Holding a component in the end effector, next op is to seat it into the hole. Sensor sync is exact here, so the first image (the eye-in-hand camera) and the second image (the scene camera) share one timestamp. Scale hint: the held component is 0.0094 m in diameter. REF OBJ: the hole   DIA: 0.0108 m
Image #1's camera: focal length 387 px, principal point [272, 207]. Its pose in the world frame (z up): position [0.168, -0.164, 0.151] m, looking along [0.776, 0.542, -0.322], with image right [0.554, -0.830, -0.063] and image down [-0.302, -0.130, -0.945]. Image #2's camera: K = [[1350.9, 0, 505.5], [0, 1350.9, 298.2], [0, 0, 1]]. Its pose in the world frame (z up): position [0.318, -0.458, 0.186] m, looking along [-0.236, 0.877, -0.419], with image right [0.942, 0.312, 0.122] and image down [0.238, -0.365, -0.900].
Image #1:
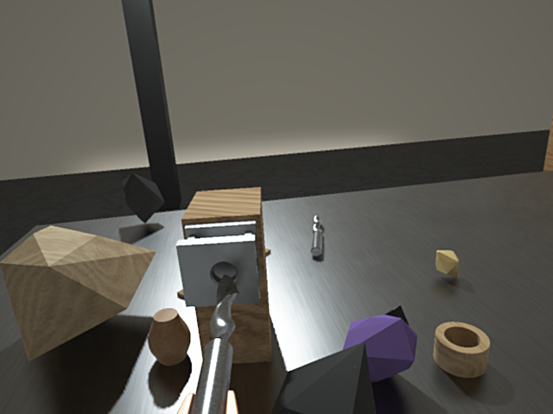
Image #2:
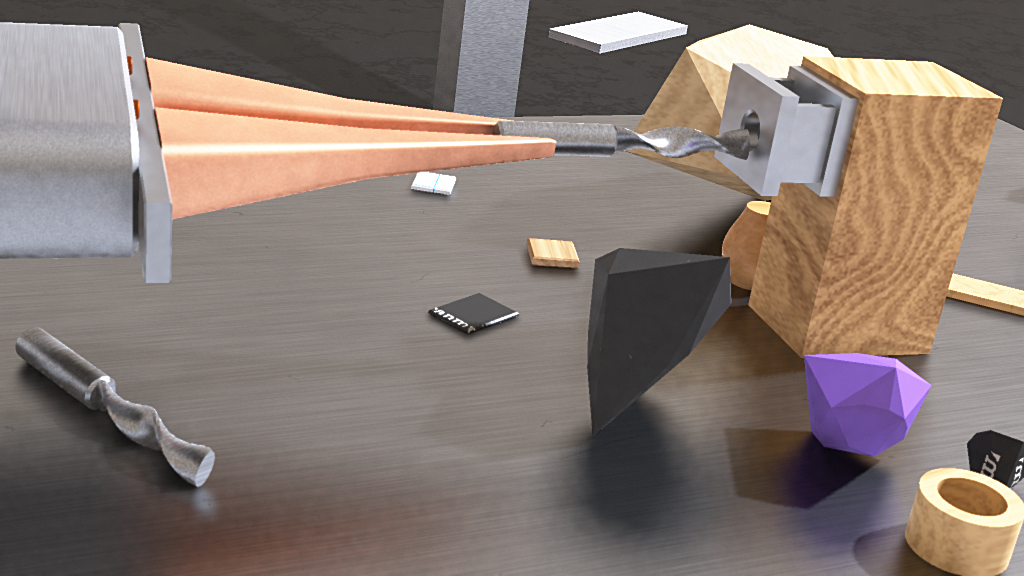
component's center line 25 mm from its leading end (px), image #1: [224, 316]
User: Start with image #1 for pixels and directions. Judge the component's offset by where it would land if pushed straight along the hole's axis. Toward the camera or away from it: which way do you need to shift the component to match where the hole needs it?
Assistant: Toward
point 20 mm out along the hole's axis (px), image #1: [219, 299]
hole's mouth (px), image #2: [749, 130]
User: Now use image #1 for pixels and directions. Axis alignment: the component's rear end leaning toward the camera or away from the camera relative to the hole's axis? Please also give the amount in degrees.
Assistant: toward, 0.3 degrees
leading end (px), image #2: [746, 144]
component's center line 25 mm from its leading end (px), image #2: [670, 142]
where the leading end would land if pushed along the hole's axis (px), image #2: [750, 144]
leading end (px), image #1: [229, 283]
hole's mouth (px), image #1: [224, 274]
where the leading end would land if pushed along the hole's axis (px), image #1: [229, 281]
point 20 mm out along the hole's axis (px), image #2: [689, 128]
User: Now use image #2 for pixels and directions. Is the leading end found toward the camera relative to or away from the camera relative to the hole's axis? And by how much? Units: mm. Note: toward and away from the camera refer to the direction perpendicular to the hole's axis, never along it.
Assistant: toward, 0.9 mm
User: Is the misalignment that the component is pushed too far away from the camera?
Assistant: No
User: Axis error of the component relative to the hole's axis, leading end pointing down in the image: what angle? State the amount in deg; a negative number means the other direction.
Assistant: 0.3
